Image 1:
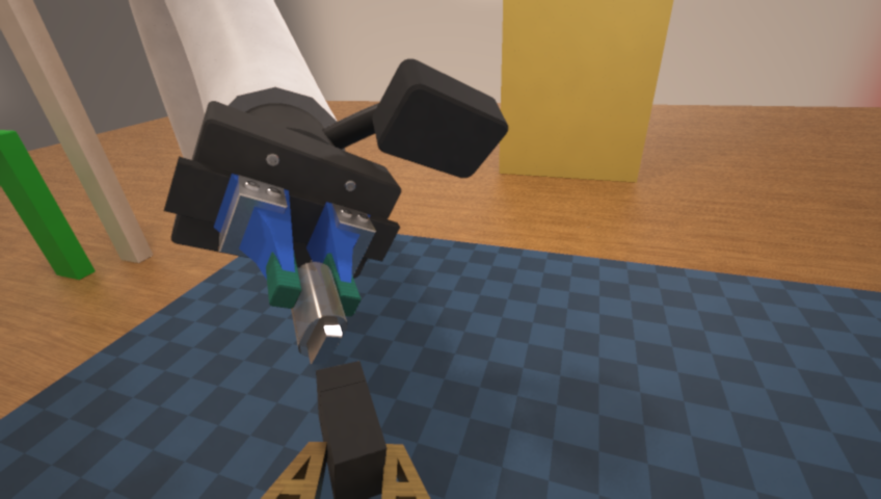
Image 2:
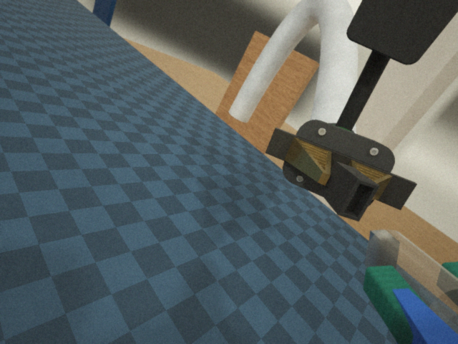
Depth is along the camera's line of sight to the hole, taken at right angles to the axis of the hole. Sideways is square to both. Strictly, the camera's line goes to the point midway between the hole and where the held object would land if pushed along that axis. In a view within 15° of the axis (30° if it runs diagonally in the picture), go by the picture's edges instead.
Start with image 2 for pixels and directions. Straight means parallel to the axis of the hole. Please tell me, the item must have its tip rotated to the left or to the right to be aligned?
To the right.
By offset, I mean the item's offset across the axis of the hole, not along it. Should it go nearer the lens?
Yes
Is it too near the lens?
No
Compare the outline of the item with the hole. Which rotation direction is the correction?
Clockwise
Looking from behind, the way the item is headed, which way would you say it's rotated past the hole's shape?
Counterclockwise.
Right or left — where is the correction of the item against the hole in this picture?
Right
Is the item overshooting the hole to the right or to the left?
left
